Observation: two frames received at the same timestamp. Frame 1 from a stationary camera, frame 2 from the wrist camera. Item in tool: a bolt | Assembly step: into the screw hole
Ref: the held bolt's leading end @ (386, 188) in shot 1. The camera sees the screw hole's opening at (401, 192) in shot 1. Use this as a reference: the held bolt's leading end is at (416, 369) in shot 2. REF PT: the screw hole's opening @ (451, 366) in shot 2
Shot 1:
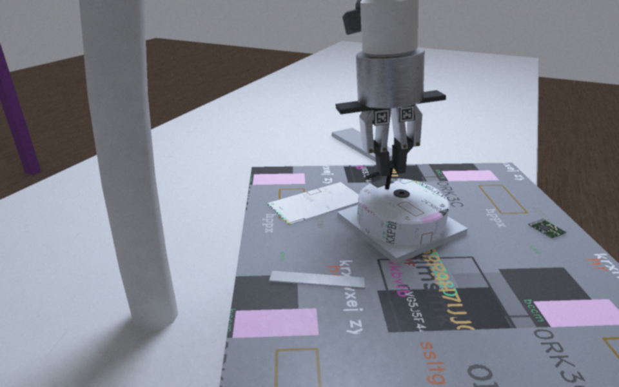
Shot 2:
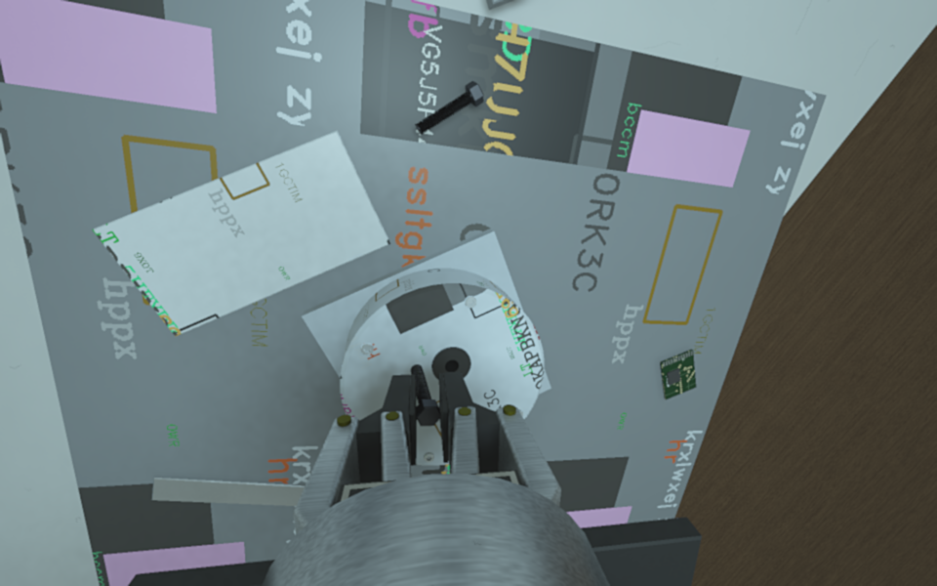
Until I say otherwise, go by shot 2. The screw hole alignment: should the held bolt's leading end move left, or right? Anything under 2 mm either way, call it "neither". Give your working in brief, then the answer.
Leading end at (416, 369), screw hole at (451, 366)
Gap along the axis ≈ 5.3 mm
Pushed straight in, it lands at (415, 363)
Its miss has a component of 34.6 px left
Scale that way ≈ 2.06 px/mm
Offset = 34.6 / 2.06 = 16.8 mm
Answer: right

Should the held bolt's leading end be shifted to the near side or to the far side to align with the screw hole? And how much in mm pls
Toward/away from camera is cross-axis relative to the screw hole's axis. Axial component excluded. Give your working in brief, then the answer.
Shot 2: leading end at (416, 369), screw hole at (451, 366)
Shot 1: leading end at (386, 188), screw hole at (401, 192)
Let g be the gap along the axis, d the offset away from shot 2's camera, and s the offset to the right in shot 2
s ≈ -16.8 mm
In shot 2 it looks -4.3 mm out along the axis: 0.51 g + 0.86 d + 0.07 s = -4.3
In shot 1 it looks 2.8 mm out along the axis: 0.88 g - 0.39 d + 0.27 s = 2.8
Solving: g = 5.3 mm, d = -6.8 mm
Answer: 6.8 mm to the far side

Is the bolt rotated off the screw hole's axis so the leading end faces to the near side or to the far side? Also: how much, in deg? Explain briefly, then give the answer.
If it were straight, the bolt would be seen about 30° from end-on
It's seen about 33° from end-on
Its back end leans 33 - 30 = 3° to the far side, so its leading end points to the near side
Answer: 3° to the near side

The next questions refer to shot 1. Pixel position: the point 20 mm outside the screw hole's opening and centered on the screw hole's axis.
(403, 177)

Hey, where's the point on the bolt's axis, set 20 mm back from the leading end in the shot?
(389, 174)

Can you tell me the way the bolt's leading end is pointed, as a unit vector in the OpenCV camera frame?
[-0.07, 0.85, 0.52]

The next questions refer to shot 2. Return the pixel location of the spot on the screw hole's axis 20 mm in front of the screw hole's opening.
(459, 388)

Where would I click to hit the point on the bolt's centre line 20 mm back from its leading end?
(423, 394)

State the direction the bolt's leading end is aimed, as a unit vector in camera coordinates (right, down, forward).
[-0.26, -0.36, 0.90]

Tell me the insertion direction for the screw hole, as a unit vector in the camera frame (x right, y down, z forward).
[-0.21, -0.32, 0.93]

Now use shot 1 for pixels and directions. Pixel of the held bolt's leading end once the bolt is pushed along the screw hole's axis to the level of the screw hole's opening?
(386, 192)
